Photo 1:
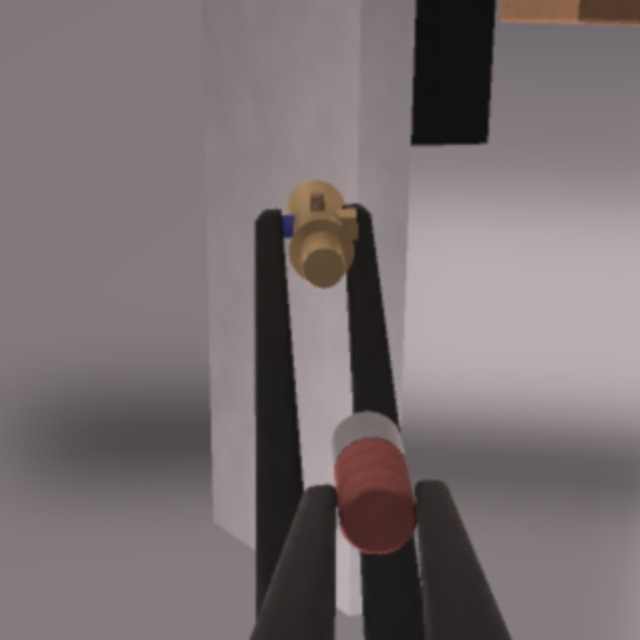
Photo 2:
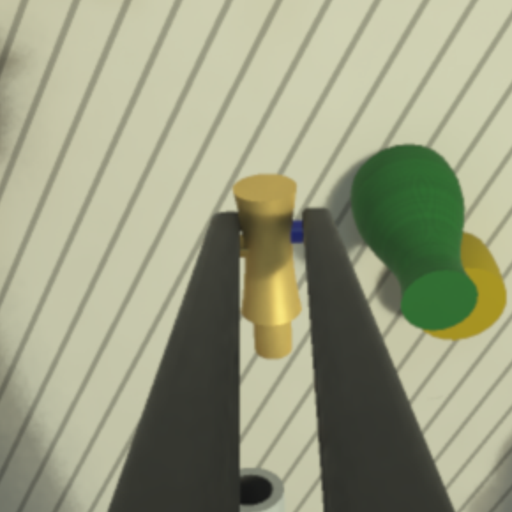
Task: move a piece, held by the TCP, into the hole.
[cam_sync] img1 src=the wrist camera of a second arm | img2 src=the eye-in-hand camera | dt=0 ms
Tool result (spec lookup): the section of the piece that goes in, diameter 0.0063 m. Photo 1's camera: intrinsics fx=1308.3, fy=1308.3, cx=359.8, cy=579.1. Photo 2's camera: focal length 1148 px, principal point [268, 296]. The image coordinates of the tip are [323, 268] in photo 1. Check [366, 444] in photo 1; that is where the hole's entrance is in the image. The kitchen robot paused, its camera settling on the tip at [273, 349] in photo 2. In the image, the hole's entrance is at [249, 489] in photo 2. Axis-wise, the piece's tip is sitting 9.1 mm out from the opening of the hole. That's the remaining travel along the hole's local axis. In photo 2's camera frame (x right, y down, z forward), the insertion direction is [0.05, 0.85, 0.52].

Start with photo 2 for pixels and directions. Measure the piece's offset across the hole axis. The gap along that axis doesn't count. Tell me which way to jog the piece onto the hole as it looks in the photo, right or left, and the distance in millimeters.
Left, 5.2 millimeters
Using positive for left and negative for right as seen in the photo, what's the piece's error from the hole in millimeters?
-5.2 mm
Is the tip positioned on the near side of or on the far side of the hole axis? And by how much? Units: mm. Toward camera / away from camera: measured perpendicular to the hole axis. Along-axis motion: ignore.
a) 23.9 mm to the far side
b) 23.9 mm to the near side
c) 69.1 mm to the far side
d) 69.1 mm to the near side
a
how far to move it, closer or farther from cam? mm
closer, 23.9 mm
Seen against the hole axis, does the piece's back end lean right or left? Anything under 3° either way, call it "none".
none
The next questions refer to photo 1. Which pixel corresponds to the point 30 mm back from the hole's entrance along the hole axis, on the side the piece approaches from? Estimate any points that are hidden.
[353, 368]
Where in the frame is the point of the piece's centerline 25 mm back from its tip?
[317, 218]
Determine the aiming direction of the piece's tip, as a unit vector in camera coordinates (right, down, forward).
[0.07, 0.52, -0.85]
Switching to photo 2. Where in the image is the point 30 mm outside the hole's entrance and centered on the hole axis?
[237, 323]
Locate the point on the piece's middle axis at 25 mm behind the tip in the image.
[266, 213]
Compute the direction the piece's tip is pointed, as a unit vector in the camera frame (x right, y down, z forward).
[0.05, 0.86, 0.51]
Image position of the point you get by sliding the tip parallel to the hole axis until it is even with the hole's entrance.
[276, 394]
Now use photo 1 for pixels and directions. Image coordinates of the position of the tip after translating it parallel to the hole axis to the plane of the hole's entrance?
[326, 288]
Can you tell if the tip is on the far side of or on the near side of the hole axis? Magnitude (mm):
near side, 24.4 mm
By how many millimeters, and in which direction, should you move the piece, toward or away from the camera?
24.4 mm away from the camera
